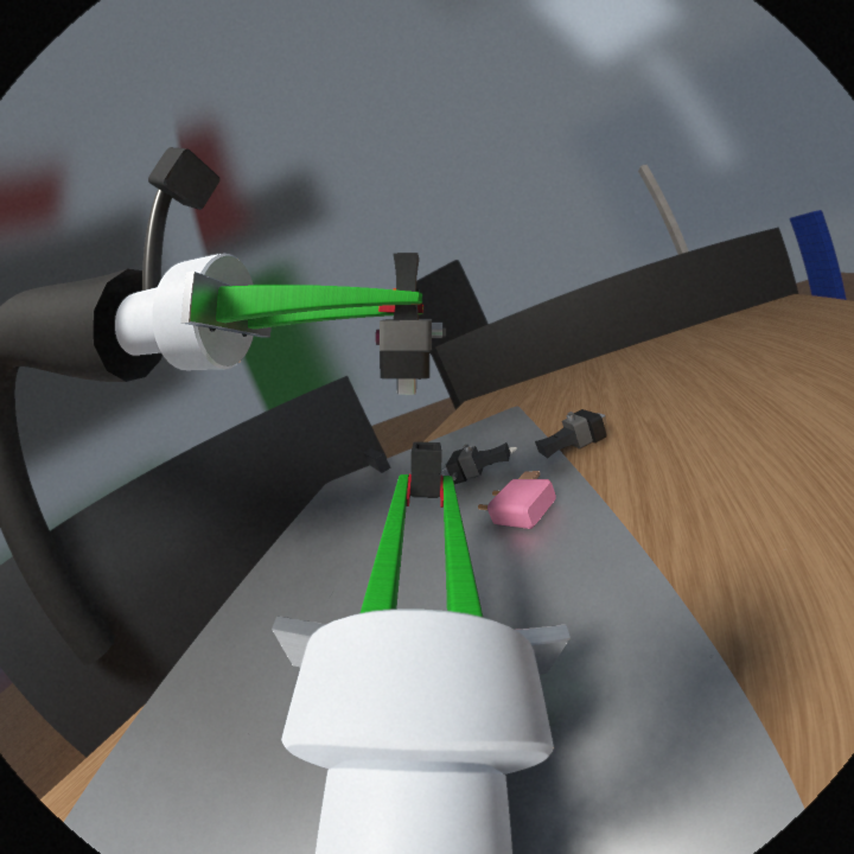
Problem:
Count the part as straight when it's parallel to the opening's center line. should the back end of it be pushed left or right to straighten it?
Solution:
right
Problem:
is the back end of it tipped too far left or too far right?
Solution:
left
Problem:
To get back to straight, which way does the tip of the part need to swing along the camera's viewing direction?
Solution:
Toward the camera
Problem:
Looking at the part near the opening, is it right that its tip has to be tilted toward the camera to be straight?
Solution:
Yes
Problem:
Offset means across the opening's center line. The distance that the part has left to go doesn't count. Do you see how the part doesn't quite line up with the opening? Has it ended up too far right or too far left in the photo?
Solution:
It's ended up too far left.
